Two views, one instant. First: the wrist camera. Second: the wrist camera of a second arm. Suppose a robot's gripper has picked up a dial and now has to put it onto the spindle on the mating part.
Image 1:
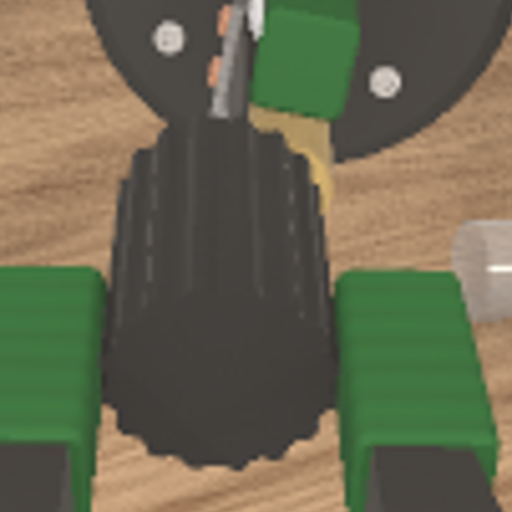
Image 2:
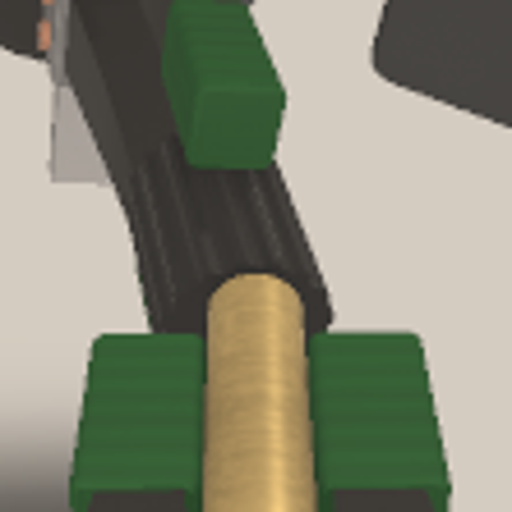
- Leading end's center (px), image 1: (219, 204)
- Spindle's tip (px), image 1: (284, 190)
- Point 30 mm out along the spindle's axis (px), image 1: (273, 351)
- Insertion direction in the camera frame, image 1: [0.08, -0.41, 0.91]
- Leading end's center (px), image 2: (246, 332)
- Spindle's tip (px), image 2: (255, 312)
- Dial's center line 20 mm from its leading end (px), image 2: (208, 208)
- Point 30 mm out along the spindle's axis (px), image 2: (251, 153)
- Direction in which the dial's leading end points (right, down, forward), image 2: [0.20, 0.69, -0.69]
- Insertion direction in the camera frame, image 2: [0.00, 0.62, -0.78]
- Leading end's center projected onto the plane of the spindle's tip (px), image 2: (246, 360)
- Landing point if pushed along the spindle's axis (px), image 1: (222, 186)
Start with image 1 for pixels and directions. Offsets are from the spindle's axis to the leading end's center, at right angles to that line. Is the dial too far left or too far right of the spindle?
left
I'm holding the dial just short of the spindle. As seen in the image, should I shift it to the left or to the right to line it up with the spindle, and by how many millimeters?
To the right, 5 mm
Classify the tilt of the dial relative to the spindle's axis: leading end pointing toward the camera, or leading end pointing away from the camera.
Toward
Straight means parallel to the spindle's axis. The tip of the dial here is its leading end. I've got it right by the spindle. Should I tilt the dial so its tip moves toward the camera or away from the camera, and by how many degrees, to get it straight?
Tip away from the camera, 12°
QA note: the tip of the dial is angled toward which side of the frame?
Left
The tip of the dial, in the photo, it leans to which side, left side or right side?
left
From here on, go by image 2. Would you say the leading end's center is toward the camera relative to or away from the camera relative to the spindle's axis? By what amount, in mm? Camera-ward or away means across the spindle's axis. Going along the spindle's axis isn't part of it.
Away, 5 mm
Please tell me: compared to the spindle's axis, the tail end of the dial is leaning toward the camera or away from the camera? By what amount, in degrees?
Toward, 6 degrees
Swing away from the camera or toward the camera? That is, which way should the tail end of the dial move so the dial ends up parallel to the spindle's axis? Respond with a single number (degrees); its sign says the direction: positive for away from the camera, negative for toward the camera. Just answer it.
6
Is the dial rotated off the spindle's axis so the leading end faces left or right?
Right
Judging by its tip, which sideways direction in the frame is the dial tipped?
Right
